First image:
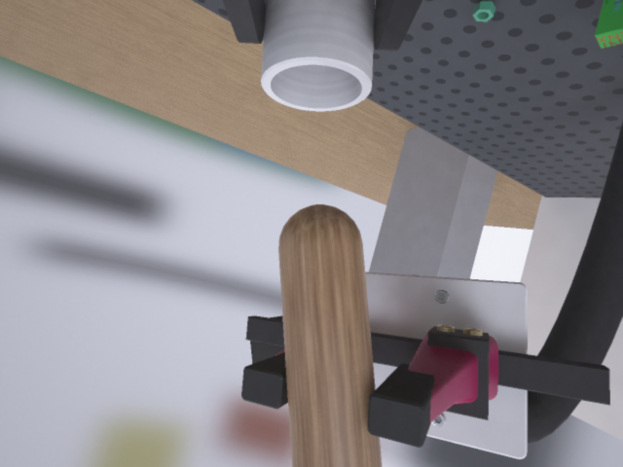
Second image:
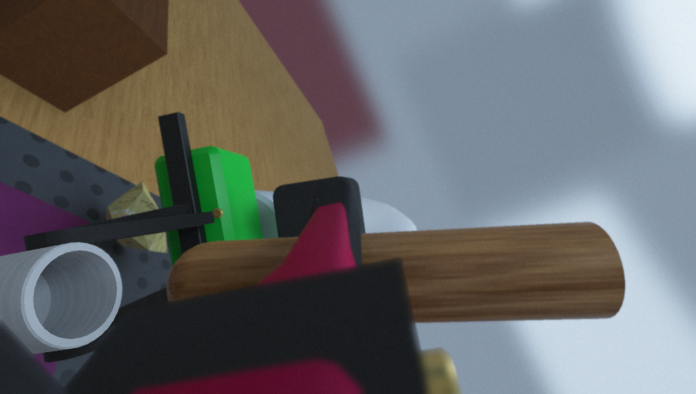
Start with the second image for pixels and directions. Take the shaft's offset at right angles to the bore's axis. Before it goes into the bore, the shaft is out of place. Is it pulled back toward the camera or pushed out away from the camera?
Pulled back
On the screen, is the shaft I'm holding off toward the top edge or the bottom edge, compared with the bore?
bottom
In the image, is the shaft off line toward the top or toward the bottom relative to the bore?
Toward the bottom
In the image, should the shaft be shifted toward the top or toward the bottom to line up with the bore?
Toward the top
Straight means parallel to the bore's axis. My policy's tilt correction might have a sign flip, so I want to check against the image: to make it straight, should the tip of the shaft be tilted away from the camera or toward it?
The tip should be tilted away from the camera.
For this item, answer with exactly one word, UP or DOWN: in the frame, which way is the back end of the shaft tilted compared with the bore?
DOWN
